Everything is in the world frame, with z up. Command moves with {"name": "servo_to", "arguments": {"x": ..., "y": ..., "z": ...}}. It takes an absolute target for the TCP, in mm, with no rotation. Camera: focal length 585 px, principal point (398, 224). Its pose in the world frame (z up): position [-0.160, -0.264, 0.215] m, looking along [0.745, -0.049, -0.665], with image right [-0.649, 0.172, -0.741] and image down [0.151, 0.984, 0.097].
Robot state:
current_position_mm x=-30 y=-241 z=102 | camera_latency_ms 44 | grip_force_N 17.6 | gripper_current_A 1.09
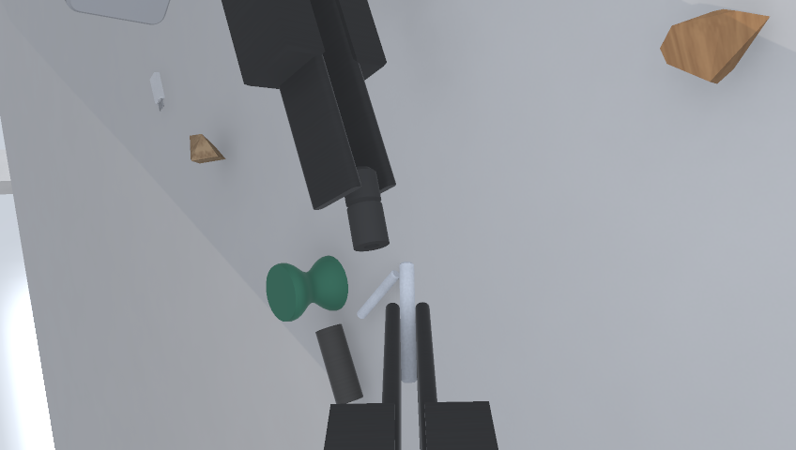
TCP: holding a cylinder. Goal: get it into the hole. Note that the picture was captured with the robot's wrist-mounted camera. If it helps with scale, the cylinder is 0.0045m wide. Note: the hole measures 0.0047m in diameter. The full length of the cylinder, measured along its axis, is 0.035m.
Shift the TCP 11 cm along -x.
{"name": "servo_to", "arguments": {"x": -140, "y": -241, "z": 102}}
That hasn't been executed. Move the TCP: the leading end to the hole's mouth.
{"name": "servo_to", "arguments": {"x": -26, "y": -248, "z": 111}}
